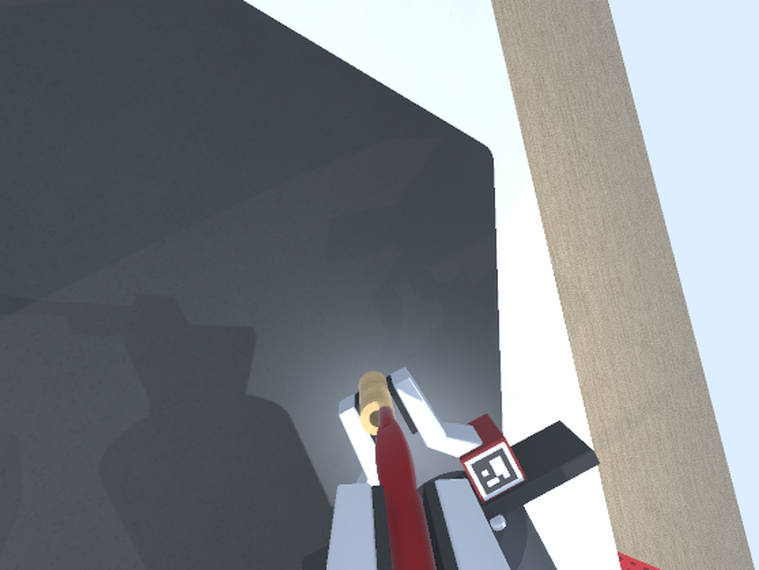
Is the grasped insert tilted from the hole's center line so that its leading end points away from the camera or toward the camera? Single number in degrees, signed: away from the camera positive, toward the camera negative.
3.4

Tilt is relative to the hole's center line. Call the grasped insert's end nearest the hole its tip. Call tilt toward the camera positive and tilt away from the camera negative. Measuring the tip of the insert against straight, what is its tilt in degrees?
-3.4°

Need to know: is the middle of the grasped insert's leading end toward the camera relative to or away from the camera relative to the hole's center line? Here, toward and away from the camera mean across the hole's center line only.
toward

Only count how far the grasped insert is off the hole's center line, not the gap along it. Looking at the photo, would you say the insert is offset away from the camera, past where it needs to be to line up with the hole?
No
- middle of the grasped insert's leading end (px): (385, 413)
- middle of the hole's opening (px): (377, 418)
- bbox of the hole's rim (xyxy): [369, 410, 386, 427]
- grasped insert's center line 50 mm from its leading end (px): (411, 553)
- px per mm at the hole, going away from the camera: 3.2
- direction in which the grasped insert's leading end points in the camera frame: [-0.03, -0.01, 1.00]
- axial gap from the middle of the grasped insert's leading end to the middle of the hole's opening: 2 mm
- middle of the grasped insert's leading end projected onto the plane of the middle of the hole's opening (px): (384, 410)
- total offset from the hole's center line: 3 mm
